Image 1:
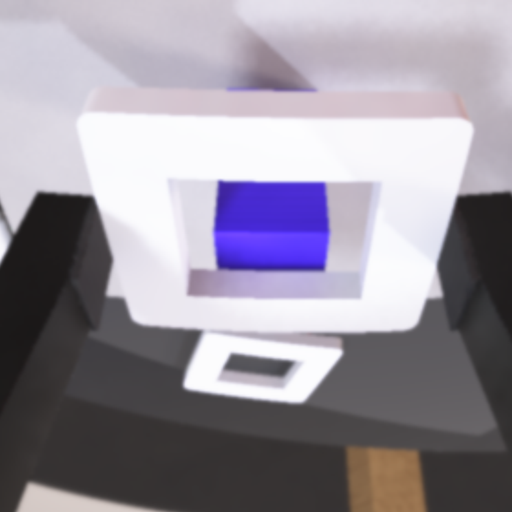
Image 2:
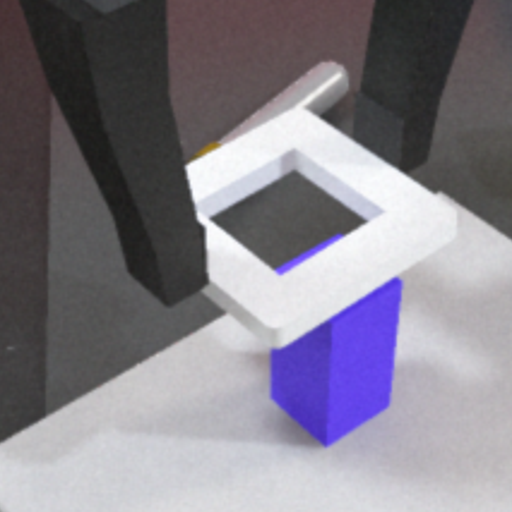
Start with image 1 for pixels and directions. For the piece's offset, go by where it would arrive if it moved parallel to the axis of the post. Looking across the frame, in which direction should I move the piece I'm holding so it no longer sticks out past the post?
To the left.
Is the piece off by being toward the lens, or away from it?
Toward the lens, 16.6 mm.
